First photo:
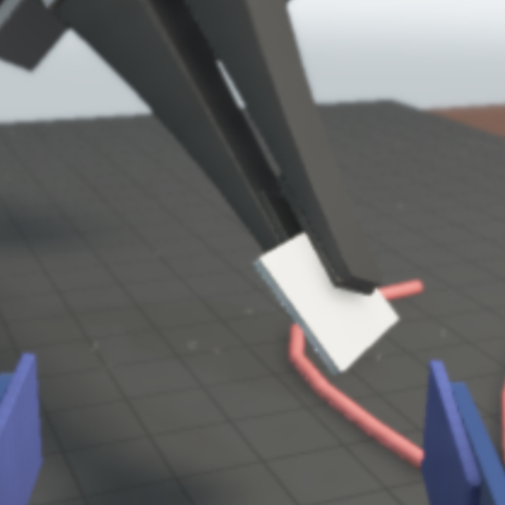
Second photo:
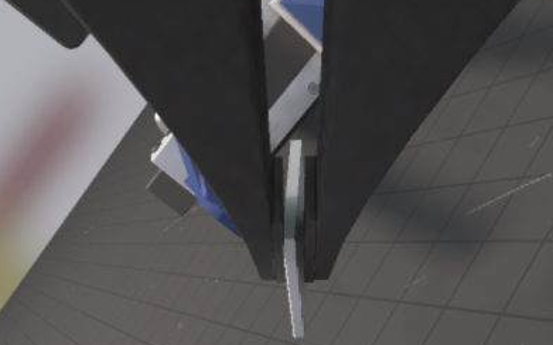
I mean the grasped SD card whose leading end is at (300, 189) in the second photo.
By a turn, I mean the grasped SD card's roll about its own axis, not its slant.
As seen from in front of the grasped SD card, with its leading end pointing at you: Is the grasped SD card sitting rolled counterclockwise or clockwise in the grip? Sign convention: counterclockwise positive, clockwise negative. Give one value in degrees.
-4.5
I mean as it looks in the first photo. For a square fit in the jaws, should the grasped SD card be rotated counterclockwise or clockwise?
Counterclockwise
